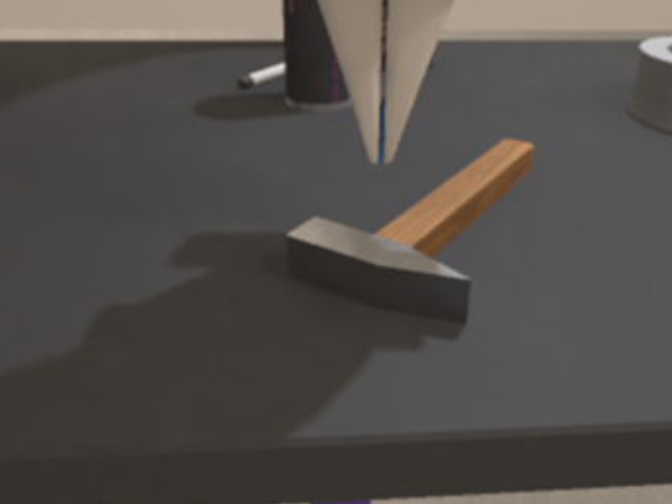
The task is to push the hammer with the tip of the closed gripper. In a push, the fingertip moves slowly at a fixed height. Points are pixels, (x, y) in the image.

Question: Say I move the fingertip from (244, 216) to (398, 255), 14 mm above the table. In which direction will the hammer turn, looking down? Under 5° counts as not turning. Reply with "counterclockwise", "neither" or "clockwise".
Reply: neither
